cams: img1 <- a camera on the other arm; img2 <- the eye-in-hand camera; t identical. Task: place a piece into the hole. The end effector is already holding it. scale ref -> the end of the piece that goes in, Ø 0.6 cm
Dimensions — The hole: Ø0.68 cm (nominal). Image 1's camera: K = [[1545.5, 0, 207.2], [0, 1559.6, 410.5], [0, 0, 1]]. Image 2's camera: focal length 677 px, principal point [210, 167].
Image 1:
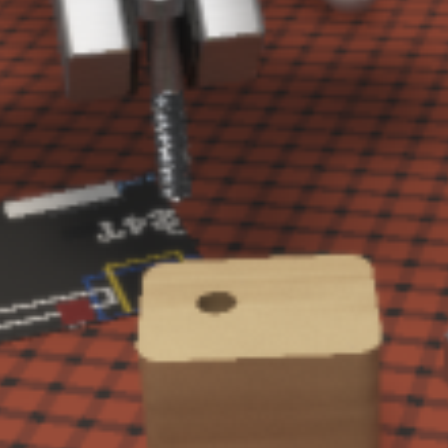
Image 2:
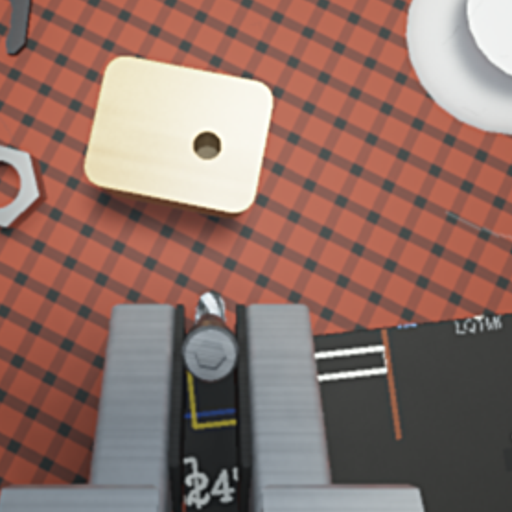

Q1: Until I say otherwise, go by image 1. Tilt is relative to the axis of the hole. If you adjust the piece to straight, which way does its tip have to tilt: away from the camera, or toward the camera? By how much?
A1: Away from the camera, 7 degrees
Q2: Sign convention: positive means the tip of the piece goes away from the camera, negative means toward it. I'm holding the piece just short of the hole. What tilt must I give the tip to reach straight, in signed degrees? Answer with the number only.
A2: 7
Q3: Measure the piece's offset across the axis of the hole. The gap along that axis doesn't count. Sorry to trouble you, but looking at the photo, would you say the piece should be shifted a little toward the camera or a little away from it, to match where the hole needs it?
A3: toward
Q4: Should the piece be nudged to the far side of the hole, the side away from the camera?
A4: No
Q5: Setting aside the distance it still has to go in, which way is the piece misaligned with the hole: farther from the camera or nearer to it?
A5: Farther
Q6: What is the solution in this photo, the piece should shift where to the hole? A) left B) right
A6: B
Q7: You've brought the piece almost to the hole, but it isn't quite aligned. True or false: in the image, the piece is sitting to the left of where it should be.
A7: True
